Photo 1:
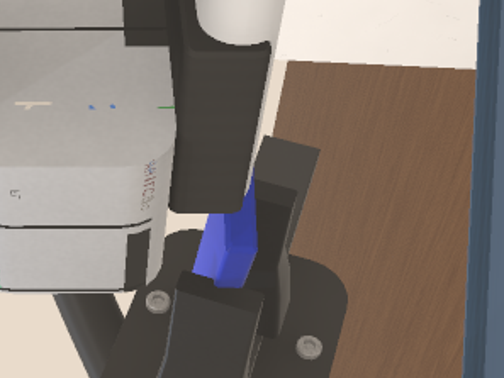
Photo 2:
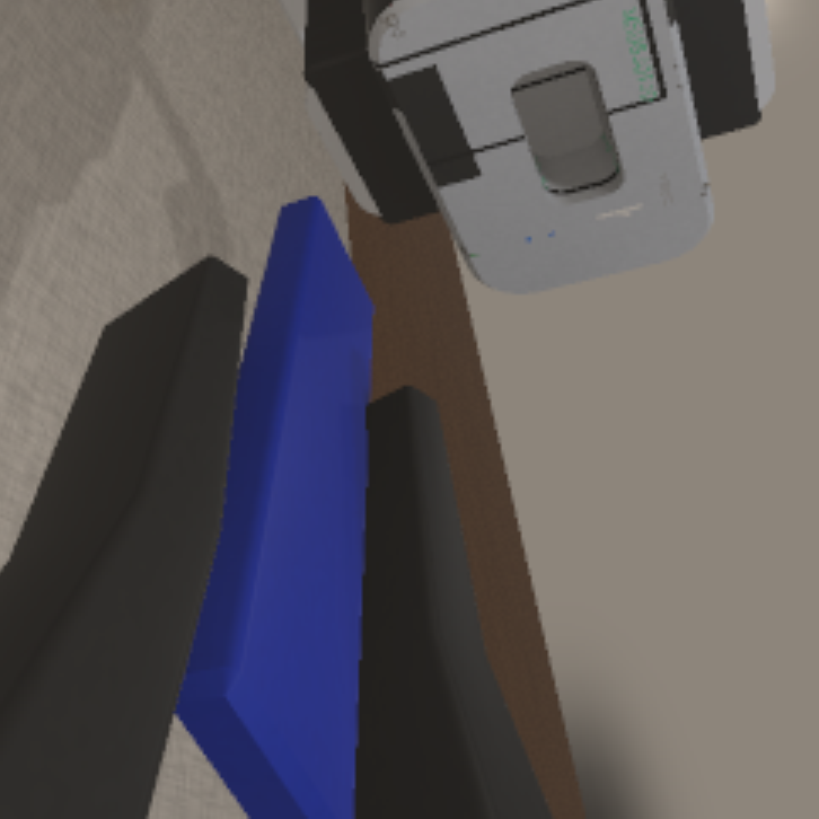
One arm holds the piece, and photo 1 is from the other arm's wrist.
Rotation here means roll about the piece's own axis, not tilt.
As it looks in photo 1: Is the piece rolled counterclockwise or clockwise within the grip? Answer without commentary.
counterclockwise
